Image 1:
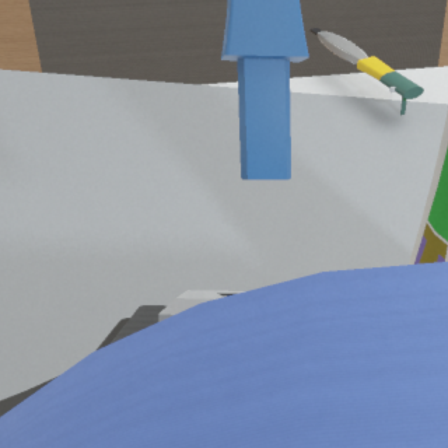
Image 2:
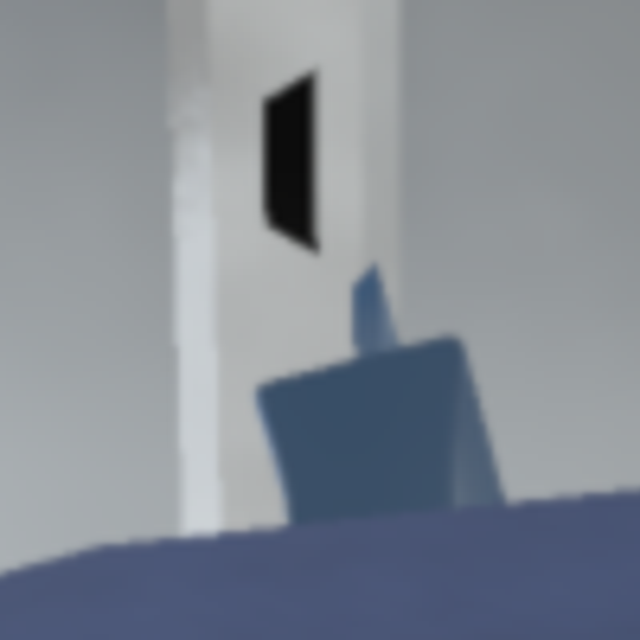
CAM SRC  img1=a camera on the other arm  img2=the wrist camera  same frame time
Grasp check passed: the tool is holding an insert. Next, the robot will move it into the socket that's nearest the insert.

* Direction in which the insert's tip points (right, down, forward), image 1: [-0.01, 0.96, 0.27]
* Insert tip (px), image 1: [266, 179]
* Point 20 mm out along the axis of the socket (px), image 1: [243, 152]
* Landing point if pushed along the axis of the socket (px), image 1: [268, 291]

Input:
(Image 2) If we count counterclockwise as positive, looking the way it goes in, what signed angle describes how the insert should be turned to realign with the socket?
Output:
-15°

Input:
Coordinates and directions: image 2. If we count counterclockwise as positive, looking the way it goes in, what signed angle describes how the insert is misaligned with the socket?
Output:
15°
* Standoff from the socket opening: 16 mm
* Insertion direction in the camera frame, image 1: [-0.01, 0.97, 0.26]
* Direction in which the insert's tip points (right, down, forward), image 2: [0.01, -0.52, 0.85]
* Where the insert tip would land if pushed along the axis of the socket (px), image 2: [370, 213]
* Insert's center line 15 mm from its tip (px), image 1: [264, 69]

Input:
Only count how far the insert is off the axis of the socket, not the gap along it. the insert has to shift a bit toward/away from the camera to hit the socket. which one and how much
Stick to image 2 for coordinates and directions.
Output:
toward, 3 mm

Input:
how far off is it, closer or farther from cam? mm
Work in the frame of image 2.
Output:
farther, 3 mm
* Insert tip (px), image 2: [381, 336]
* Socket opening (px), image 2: [290, 163]
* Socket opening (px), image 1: [246, 295]

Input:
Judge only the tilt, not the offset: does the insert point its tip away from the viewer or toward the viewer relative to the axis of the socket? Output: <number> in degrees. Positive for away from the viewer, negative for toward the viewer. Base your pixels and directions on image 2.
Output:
0

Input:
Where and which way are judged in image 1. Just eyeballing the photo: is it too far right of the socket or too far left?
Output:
It's too far right.

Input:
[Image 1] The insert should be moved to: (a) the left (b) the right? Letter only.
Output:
a
